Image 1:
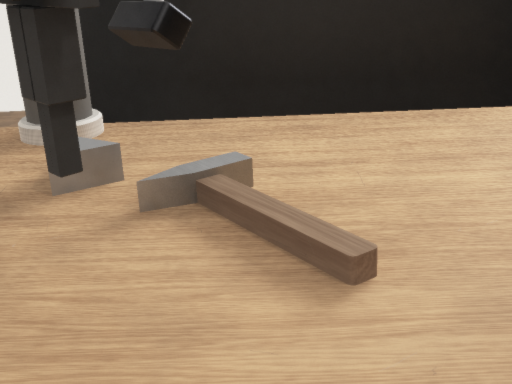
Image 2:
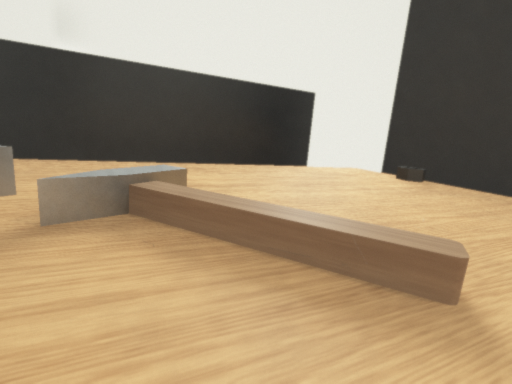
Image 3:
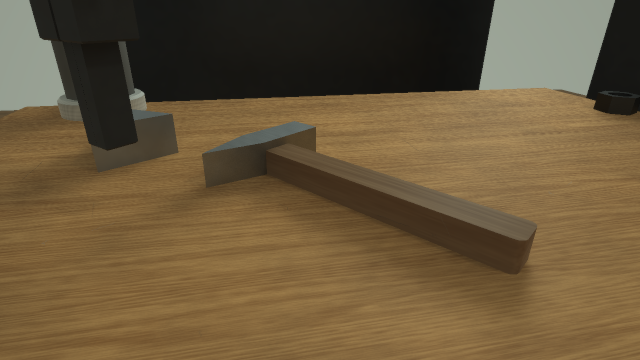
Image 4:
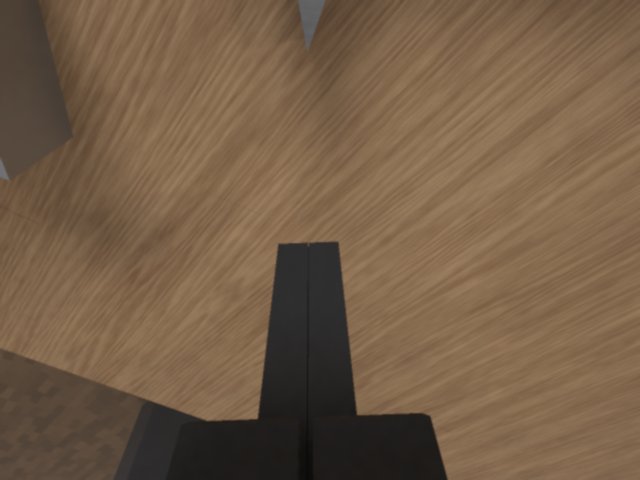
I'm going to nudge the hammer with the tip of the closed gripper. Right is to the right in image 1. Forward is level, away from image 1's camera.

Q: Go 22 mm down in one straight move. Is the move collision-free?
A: Yes
